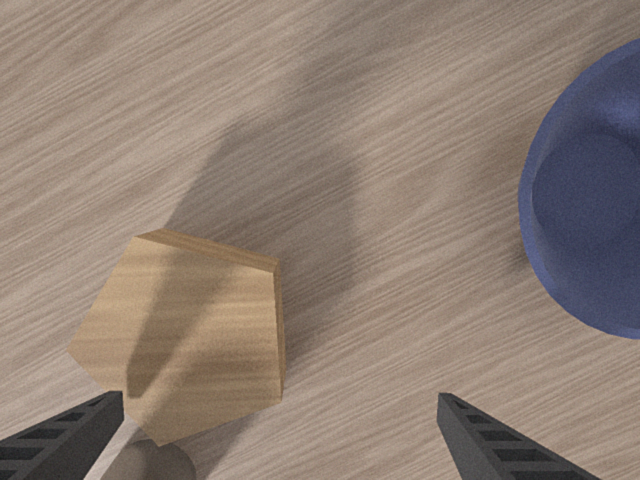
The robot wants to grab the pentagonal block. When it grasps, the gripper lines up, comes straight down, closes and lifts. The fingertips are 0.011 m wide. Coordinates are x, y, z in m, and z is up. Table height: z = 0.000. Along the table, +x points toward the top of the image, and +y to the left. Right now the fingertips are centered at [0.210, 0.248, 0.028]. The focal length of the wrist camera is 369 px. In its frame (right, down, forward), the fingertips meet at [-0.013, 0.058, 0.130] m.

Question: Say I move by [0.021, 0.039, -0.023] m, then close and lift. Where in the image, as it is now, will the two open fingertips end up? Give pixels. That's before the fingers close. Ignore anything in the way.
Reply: [49, 322] and [325, 325]

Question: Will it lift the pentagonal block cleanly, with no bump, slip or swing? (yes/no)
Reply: yes
